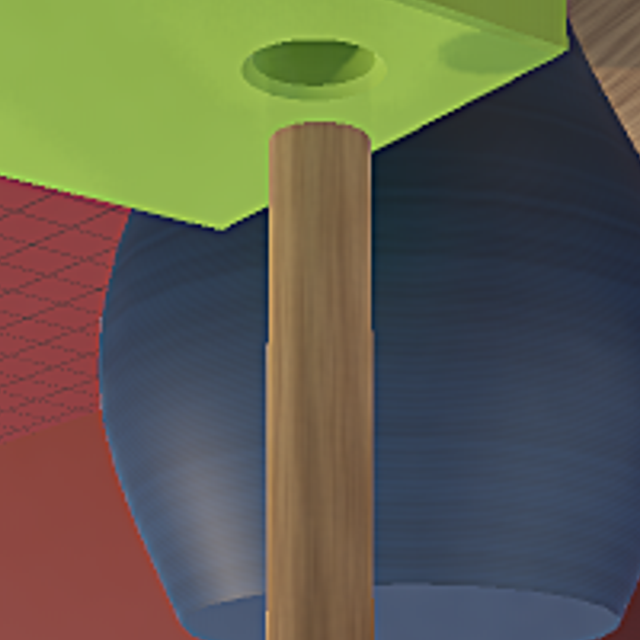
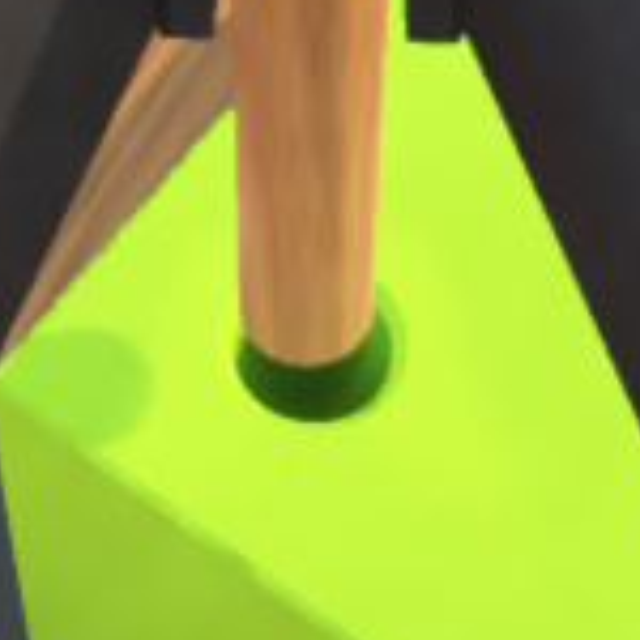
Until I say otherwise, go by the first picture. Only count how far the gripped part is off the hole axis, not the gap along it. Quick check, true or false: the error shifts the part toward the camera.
True
